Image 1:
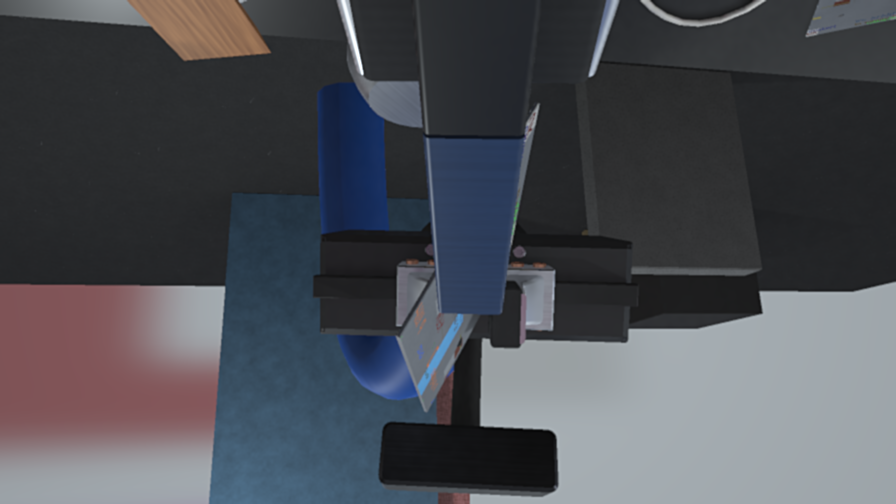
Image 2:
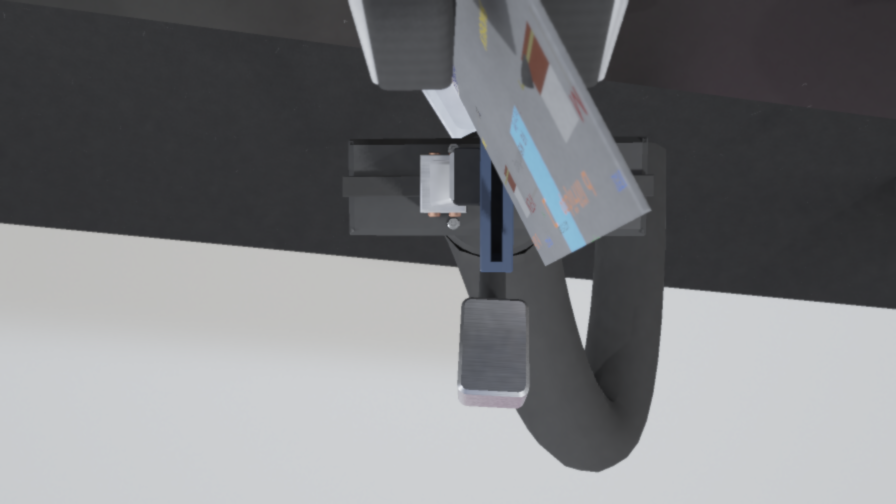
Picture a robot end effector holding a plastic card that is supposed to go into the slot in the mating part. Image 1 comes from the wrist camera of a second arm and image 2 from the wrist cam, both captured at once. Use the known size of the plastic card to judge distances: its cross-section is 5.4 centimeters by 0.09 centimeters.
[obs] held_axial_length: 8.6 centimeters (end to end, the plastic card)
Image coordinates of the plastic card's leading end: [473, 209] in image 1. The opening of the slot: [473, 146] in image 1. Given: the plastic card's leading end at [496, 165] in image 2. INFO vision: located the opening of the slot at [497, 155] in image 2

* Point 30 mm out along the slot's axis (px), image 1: [471, 242]
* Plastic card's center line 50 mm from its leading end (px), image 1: [469, 298]
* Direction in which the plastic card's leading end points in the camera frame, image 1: [-0.01, -0.39, -0.92]
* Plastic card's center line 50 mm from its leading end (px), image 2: [502, 93]
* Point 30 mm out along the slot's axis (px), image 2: [498, 140]
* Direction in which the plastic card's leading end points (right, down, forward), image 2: [0.06, 0.07, 1.00]
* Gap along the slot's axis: 12.5 mm
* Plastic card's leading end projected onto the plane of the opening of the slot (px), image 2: [495, 170]
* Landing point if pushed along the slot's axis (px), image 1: [474, 164]

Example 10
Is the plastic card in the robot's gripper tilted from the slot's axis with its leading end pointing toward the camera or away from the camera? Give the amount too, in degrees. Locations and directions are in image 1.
Toward, 8°

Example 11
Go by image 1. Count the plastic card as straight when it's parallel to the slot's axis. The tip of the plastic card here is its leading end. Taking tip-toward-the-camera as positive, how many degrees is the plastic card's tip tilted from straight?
8 degrees

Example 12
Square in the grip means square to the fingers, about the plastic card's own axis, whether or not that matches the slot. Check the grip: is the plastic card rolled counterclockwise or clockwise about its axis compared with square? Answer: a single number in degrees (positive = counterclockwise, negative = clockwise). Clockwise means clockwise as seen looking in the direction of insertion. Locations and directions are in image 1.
27

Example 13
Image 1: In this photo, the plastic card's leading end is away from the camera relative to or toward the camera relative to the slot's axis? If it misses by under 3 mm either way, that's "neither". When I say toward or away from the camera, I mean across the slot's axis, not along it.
Toward

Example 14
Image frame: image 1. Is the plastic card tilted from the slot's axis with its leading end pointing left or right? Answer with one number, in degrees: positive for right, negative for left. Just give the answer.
1

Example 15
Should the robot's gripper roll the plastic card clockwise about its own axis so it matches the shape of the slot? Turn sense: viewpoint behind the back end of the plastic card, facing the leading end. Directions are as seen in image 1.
Yes

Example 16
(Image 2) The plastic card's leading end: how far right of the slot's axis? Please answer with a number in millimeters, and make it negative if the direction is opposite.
-0.3
